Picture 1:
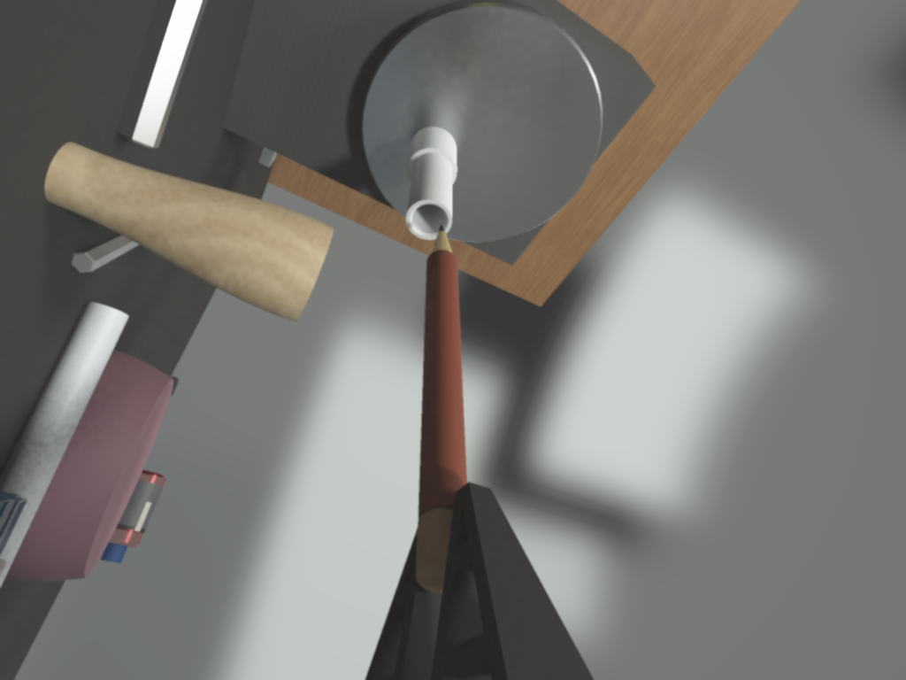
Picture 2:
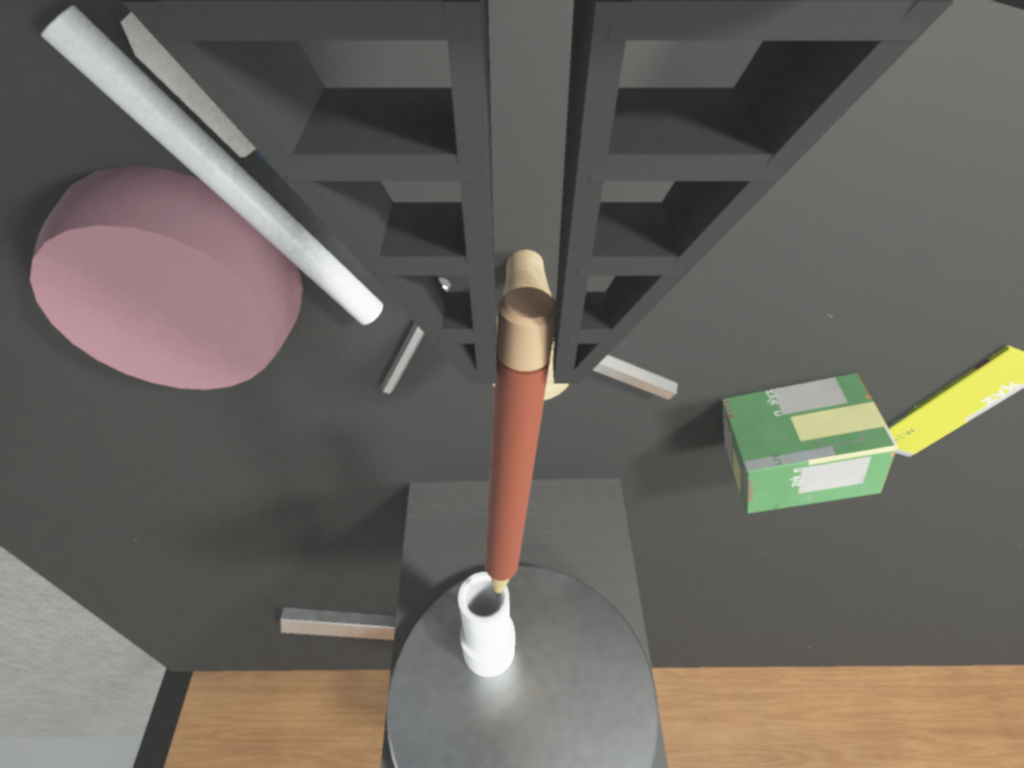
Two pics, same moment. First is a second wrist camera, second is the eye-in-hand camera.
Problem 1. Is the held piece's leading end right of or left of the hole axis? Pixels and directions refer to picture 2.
right
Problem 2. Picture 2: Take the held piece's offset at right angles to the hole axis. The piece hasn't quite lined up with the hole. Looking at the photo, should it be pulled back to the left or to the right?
It should be pulled back to the left.
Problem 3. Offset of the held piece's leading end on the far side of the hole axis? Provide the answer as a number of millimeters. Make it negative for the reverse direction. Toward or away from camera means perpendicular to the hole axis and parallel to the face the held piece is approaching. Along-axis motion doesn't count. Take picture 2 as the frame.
-3
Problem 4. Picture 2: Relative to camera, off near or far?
Near
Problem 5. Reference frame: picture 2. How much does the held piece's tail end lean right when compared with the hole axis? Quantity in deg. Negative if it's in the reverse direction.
3
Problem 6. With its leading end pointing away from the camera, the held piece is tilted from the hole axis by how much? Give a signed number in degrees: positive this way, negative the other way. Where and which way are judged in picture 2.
0
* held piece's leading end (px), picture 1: (441, 226)
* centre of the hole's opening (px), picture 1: (429, 220)
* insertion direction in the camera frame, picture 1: [0.00, -0.71, 0.70]
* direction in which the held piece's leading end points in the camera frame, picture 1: [-0.02, -0.67, 0.74]
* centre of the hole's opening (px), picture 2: (483, 596)
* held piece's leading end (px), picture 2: (497, 595)
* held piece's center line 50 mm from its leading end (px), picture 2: (505, 523)
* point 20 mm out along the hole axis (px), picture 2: (481, 573)
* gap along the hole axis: 9 mm
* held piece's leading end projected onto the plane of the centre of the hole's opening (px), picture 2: (498, 604)
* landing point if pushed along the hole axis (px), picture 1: (441, 213)
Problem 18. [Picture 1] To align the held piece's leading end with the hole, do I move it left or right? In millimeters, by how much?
left, 5 mm
